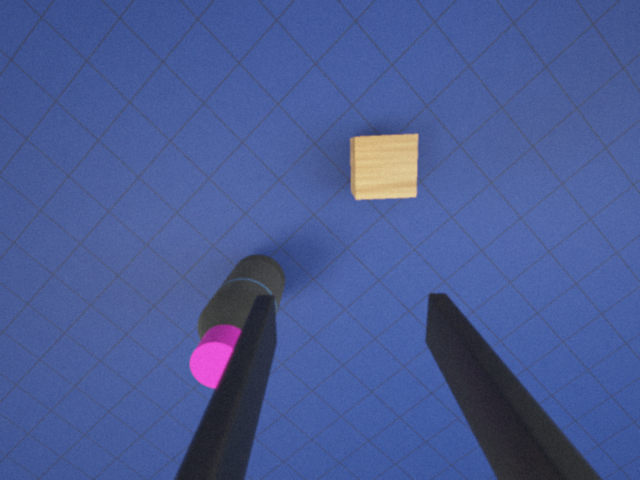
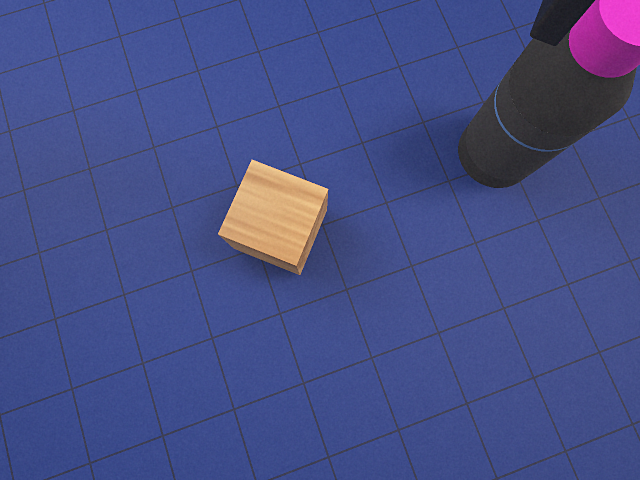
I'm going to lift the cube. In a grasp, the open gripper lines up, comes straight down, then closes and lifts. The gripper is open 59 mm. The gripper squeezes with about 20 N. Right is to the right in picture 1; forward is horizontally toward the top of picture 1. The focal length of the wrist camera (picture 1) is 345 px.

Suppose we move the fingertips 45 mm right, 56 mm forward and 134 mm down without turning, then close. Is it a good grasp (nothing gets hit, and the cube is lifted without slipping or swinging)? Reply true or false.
false

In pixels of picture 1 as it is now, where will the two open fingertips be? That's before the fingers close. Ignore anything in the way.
(360, 160) and (441, 159)

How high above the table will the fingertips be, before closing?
26 mm
